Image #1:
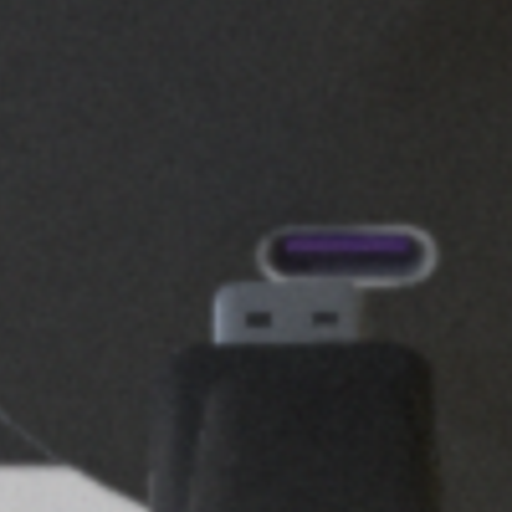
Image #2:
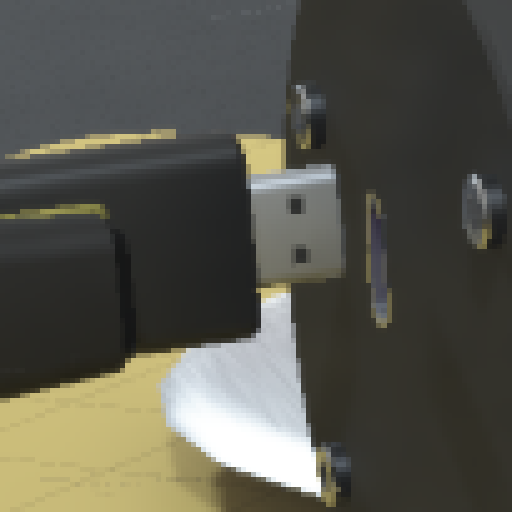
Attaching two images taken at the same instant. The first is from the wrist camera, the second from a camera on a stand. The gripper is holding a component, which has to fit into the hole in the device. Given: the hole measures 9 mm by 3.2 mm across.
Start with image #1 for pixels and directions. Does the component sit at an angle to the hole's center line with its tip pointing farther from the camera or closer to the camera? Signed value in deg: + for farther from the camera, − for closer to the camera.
-3
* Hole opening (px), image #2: (377, 260)
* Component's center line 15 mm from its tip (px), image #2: (137, 249)
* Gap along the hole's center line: 2 mm
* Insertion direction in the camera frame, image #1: [0.01, -0.68, 0.74]
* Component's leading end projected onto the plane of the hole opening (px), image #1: (290, 267)
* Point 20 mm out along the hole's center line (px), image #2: (111, 297)
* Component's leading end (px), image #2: (338, 220)
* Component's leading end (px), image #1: (290, 295)
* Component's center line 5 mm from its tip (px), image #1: (292, 357)

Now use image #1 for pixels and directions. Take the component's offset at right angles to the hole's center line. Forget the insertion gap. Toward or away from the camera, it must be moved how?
Toward the camera

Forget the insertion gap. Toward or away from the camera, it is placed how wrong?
Too far away from the camera
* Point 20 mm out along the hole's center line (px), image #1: (351, 501)
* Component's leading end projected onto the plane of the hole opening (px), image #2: (371, 216)
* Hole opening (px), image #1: (346, 255)

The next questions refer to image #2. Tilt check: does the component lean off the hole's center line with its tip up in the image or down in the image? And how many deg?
0 deg
